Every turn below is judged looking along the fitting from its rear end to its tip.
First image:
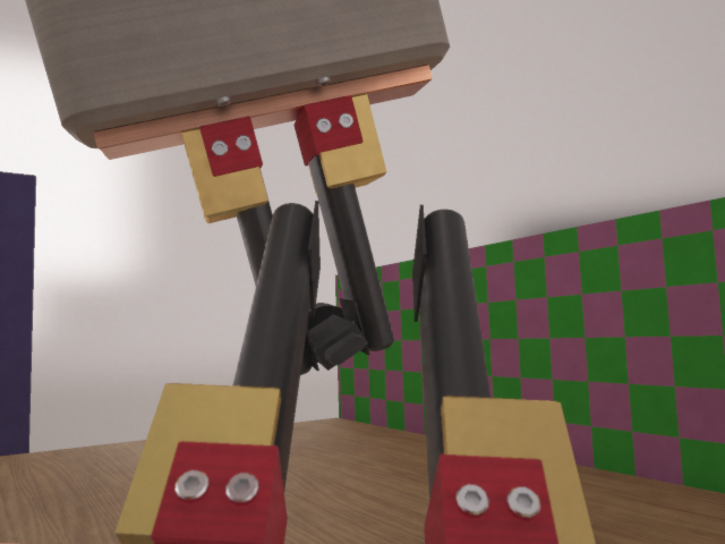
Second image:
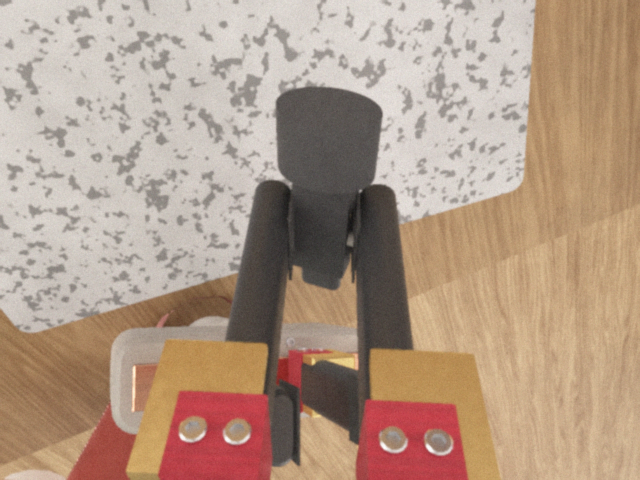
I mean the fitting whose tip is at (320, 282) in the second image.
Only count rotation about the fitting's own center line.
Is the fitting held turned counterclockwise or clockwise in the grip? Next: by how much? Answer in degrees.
Clockwise, 17 degrees
